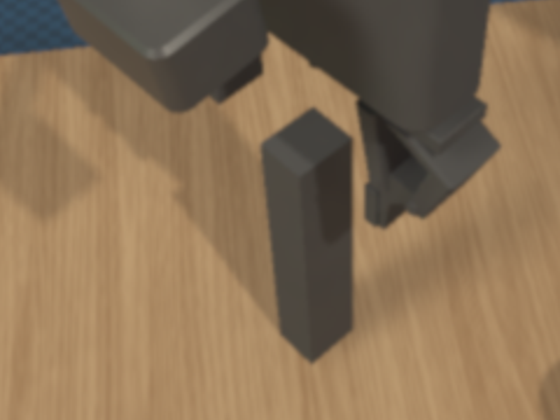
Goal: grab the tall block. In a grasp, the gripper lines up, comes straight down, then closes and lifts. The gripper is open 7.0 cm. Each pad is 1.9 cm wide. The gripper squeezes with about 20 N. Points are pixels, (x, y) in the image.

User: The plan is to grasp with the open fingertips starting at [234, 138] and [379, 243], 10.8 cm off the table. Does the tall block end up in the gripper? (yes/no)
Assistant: yes
